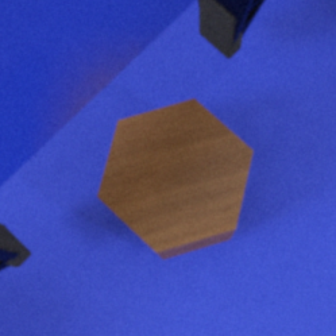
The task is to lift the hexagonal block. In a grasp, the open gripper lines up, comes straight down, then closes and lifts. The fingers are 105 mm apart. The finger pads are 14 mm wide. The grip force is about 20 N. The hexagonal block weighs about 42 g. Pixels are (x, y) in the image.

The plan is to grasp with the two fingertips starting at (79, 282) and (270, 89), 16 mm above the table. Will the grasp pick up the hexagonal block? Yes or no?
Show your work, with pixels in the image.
Way in: clear.
The fingers overlap it by 16 mm from their tips.
Width at the pads: 49 mm
Once gripped, the pads press on it head-on.
Weight: about 42 g
Center of mass: (178, 184), 1 mm horizontally from the middle of where it's gripped
The pads can hold that.
Answer: Yes
